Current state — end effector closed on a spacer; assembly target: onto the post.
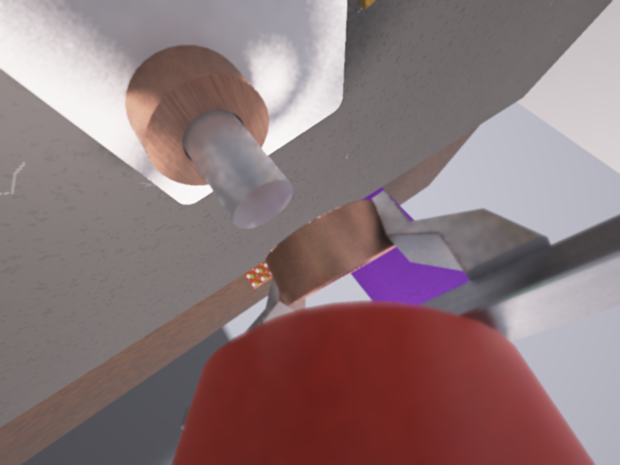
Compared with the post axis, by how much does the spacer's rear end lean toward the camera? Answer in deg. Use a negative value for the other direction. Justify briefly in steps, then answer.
Leading end at (319, 234)
10 mm back along its center line: (333, 258)
If it were straight, that would be at (336, 255)
The difference has a component of 0.4 px away from the camera
At about 0.5 px/mm, that's 0.4 / 0.5 = 0.8 mm
Its rear end leans asin(0.8 / 10) = 5° that way, so its leading end points toward the camera
So: -5
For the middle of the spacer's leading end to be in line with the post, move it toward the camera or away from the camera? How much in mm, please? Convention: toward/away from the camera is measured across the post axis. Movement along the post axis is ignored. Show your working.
Leading end at (319, 234), post at (264, 205)
Gap along the axis ≈ 13.3 mm
Pushed straight on, it lands at (299, 208)
Its miss has a component of 23.0 px away from the camera
Scale that way ≈ 1.27 px/mm
Offset = 23.0 / 1.27 = 18.1 mm
So: 18.1 mm toward
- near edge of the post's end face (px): (251, 191)
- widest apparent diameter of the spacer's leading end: 123 px
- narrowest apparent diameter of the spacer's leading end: 27 px
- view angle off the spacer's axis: 78 degrees
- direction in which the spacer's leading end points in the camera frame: [-0.48, -0.85, 0.24]
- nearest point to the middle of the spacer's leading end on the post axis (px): (288, 237)
